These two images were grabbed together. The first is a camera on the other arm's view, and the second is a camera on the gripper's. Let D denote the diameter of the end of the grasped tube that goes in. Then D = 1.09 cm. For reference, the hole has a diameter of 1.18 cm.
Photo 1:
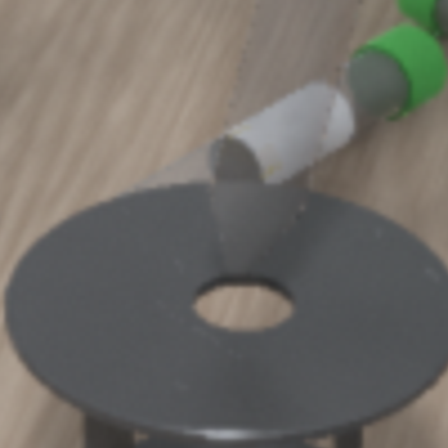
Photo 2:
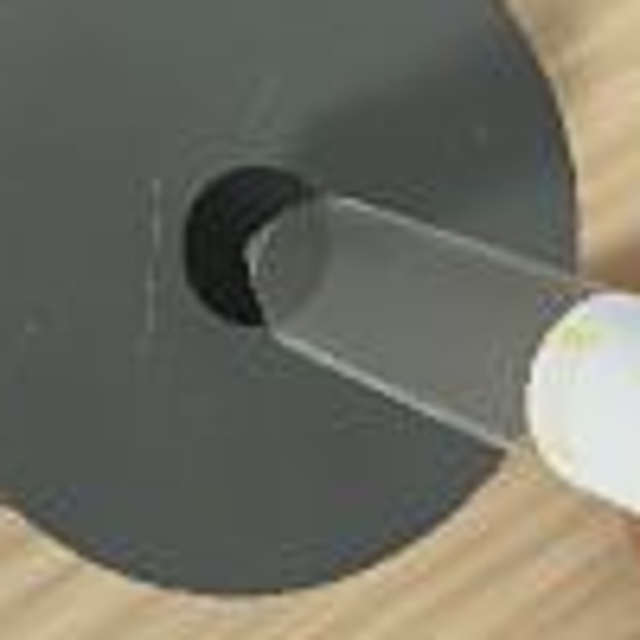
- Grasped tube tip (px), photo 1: (237, 269)
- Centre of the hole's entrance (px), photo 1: (244, 301)
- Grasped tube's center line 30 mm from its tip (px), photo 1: (297, 43)
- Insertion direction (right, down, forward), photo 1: [0.06, 0.85, 0.53]
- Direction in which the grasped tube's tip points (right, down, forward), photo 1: [-0.14, 0.83, 0.54]
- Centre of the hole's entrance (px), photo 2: (257, 246)
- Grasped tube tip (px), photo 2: (263, 250)
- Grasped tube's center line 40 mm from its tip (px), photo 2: (573, 375)
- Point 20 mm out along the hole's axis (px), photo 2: (355, 257)
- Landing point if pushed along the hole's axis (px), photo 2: (240, 247)
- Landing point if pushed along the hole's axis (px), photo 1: (236, 306)
